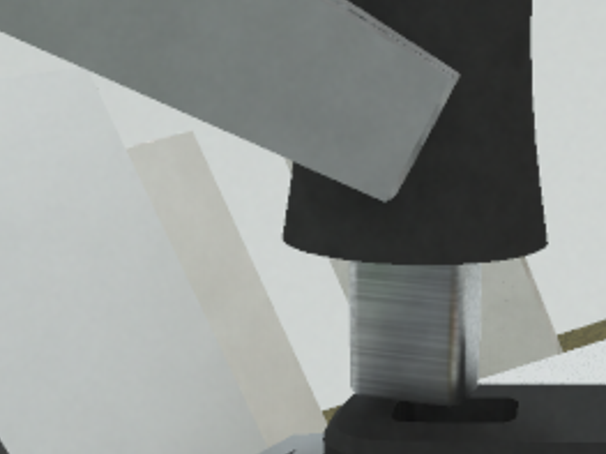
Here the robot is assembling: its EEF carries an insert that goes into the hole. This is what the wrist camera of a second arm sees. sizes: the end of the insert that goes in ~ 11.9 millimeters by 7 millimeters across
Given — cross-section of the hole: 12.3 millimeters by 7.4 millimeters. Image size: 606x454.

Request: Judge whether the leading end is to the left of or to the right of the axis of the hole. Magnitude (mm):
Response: Left, 4.0 mm
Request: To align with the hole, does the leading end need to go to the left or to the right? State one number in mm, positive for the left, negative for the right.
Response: -4.0
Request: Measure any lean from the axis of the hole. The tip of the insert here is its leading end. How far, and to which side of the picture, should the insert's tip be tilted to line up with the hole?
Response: 3° to the right
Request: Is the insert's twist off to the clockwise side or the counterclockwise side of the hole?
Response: clockwise
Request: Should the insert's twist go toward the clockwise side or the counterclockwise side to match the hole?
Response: counterclockwise
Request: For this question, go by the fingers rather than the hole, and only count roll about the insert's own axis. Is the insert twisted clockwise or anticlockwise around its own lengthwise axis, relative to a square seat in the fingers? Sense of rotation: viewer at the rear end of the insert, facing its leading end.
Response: Clockwise
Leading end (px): x=414, y=390
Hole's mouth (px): x=455, y=409
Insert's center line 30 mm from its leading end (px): x=417, y=77
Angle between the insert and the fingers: 62 deg
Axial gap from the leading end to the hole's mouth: 1.9 mm
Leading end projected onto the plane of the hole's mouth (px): x=415, y=408
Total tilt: 3 deg
